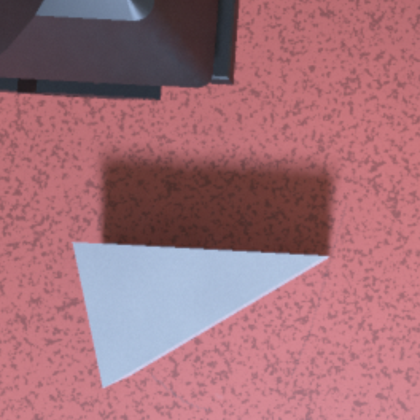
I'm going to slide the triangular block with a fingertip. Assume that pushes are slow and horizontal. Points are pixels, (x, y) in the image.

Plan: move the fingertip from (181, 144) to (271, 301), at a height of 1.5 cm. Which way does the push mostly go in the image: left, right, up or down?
down

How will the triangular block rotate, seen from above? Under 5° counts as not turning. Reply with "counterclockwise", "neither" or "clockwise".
clockwise
